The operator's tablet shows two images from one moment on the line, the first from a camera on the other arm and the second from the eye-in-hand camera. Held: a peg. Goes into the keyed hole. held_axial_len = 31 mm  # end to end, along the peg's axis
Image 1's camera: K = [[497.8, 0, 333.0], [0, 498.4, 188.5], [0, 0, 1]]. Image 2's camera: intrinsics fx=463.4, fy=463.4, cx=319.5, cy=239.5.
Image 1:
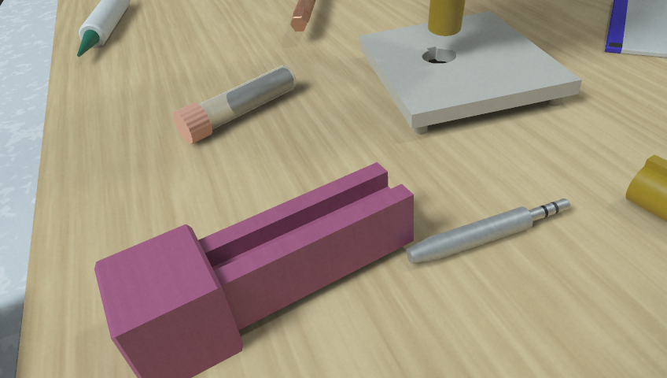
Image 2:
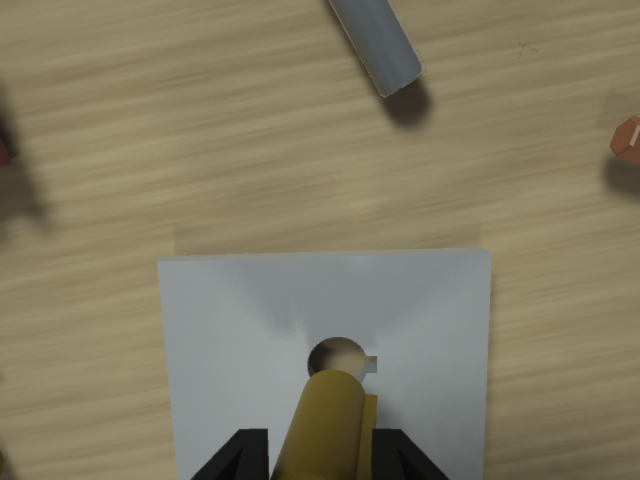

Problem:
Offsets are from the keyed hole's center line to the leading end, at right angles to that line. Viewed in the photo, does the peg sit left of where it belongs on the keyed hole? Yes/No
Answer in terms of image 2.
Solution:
Yes
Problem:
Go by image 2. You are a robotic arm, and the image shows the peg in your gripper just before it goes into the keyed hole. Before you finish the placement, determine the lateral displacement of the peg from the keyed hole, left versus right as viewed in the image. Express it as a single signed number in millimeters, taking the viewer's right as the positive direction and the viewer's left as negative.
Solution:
-1.3 mm
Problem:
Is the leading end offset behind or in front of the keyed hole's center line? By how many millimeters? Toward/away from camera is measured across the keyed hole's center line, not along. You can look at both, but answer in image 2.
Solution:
Behind, 1.1 mm
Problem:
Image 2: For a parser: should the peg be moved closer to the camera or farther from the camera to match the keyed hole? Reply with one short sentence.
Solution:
It should be moved closer to the camera.
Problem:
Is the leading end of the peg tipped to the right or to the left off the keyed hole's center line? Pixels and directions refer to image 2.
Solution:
Right
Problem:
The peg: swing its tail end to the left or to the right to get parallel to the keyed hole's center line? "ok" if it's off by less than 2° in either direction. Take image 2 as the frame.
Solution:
Right
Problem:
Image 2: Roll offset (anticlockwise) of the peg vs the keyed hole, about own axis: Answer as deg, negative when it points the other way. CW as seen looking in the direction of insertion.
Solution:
-2
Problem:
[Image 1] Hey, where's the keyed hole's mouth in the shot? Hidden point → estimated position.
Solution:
(439, 55)
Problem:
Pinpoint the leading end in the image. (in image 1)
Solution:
(444, 27)
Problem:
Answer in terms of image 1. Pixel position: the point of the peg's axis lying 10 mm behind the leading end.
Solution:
(447, 3)
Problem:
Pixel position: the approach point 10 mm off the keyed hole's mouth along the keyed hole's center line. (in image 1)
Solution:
(440, 32)
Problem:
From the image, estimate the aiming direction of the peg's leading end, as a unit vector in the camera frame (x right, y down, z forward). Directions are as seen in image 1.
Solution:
[0.06, 0.66, 0.75]
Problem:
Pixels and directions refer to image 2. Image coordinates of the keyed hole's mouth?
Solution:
(337, 366)
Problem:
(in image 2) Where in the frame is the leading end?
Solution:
(334, 399)
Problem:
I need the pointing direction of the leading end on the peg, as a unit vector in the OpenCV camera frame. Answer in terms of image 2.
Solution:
[0.15, -0.19, 0.97]
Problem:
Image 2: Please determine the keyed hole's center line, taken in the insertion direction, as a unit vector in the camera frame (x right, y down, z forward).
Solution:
[0.00, -0.18, 0.98]
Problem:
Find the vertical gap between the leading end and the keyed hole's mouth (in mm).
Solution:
12.5 mm
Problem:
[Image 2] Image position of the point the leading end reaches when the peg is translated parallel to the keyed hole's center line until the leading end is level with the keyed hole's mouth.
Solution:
(332, 371)
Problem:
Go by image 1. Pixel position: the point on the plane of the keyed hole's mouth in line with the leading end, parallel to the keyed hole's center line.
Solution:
(443, 56)
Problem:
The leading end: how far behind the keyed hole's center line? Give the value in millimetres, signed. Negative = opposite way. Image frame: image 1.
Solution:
-0.7
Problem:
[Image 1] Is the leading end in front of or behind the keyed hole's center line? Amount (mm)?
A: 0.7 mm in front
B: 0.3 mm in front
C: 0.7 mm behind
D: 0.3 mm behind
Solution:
A
